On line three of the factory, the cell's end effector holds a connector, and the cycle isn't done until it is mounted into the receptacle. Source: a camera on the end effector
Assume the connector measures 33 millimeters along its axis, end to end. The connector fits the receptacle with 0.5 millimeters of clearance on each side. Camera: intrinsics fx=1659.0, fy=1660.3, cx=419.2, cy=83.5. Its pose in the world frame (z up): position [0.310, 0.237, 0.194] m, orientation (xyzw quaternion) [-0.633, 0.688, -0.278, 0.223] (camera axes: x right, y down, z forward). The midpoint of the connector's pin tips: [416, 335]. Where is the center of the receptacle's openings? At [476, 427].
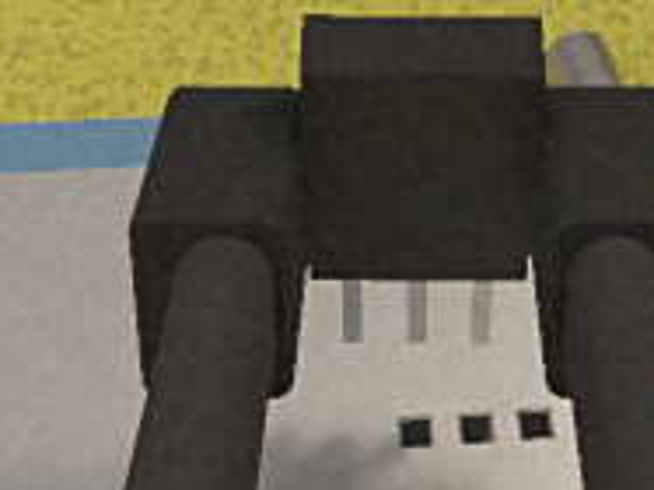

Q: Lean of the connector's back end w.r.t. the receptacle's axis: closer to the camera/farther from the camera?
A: Farther
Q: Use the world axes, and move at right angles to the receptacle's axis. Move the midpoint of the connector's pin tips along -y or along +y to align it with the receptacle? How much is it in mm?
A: 5.2 mm -y
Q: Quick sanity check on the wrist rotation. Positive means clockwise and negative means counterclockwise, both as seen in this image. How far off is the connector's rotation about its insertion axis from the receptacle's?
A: 6°
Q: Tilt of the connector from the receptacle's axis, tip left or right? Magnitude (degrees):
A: 2 degrees right
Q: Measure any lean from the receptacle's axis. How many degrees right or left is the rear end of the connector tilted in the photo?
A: 2° left.
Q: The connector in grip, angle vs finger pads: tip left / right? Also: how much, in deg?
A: 1 degree left
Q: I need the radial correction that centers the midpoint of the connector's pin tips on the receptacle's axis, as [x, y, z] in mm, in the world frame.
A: [-3.1, -5.2, 0.0]
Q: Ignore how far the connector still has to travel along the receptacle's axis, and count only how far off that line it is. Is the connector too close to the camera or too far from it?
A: Too far
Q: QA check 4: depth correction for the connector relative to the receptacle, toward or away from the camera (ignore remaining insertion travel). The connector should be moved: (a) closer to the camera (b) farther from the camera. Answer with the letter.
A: a
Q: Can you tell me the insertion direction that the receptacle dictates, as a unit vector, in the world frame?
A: [0.00, 0.00, -1.00]
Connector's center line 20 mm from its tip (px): [419, 173]
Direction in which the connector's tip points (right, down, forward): [-0.01, 0.69, 0.72]
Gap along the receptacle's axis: 9.9 mm
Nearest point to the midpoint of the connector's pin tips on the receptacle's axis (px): [485, 364]
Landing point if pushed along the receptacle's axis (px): [411, 399]
